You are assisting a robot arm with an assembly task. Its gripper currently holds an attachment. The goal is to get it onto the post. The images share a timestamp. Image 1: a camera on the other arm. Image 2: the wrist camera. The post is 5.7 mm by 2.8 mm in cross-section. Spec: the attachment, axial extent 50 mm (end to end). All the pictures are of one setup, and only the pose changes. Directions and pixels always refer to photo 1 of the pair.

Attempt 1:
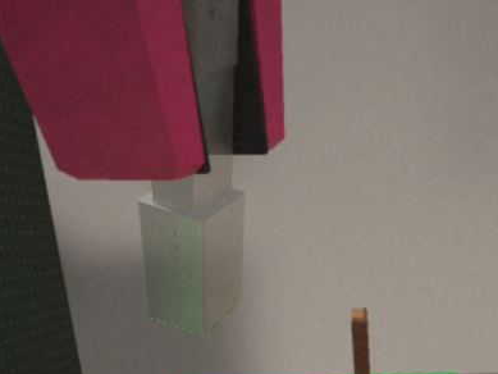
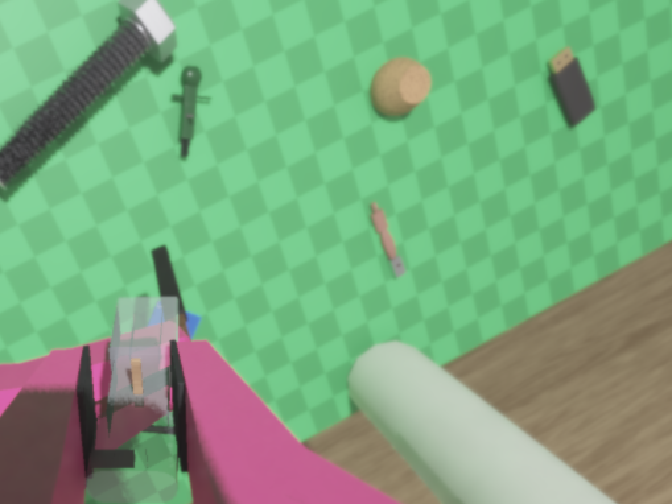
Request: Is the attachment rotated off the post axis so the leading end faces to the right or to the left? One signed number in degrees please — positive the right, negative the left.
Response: -10

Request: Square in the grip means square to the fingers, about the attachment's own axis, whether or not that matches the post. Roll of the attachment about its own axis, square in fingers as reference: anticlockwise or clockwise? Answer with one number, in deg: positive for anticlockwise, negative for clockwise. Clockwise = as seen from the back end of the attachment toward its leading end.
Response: 1

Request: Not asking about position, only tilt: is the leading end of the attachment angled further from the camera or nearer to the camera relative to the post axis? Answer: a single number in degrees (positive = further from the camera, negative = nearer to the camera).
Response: 12

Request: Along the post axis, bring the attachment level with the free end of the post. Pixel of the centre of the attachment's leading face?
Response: [199, 323]

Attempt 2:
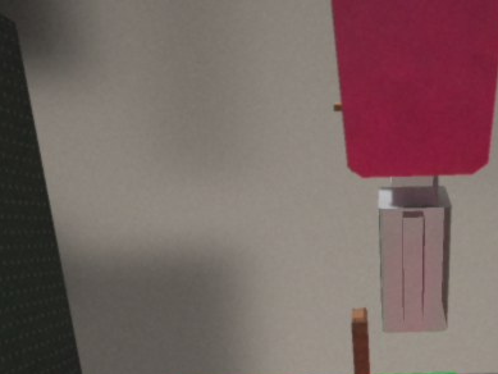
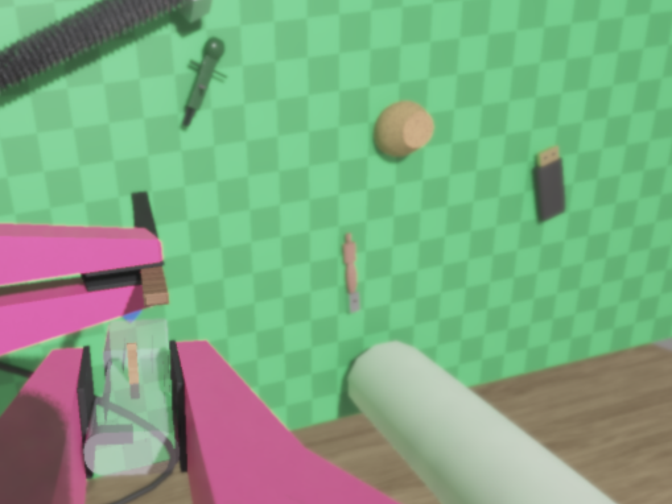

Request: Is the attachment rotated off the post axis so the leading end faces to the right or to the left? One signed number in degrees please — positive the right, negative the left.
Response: 0

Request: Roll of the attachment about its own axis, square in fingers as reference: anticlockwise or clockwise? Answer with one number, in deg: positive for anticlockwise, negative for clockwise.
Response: 0

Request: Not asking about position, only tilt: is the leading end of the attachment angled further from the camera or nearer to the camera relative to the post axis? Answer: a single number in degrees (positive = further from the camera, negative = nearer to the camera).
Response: 3

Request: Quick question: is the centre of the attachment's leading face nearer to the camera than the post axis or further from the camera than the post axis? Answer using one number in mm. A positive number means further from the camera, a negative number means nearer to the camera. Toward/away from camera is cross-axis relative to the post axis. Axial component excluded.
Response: -4.6

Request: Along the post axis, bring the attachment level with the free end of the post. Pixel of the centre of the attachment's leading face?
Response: [413, 320]
